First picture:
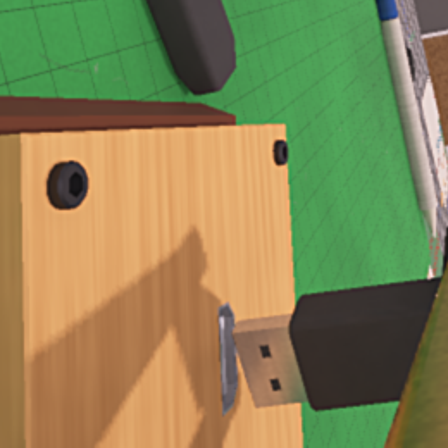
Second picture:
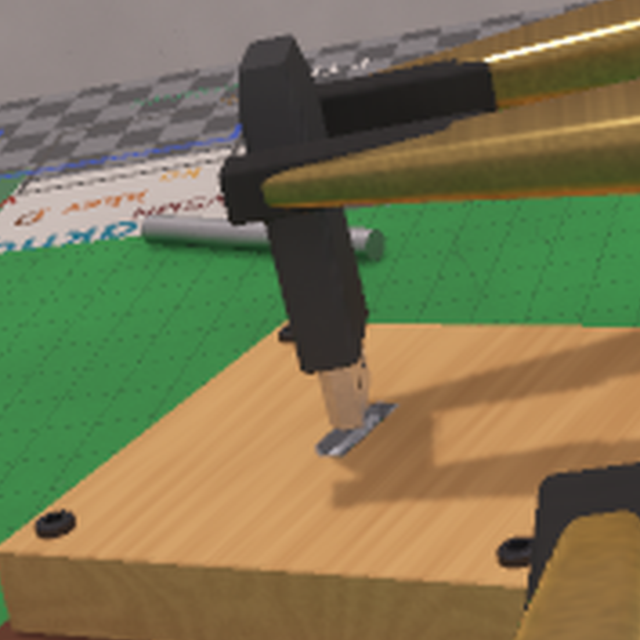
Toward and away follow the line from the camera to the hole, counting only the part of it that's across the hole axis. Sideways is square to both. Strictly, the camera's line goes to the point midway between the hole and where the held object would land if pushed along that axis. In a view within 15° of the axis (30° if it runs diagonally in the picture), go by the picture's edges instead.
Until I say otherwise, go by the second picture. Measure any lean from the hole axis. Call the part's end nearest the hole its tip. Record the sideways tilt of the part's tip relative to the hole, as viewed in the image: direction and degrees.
Right, 2°
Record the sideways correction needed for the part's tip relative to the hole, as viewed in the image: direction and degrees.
Left, 2°
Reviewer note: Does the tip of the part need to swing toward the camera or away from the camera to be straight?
The tip needs to swing 2° toward the camera.
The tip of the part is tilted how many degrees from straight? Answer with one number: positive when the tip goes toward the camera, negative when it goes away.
-2°
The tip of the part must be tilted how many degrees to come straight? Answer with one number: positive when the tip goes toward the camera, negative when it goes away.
+2°
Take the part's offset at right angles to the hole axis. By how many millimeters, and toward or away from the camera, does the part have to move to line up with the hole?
1.1 mm toward the camera.
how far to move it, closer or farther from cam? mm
closer, 1.1 mm
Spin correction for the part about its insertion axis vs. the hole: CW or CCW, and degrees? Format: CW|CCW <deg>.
CW 25
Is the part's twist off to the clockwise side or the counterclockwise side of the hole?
counterclockwise
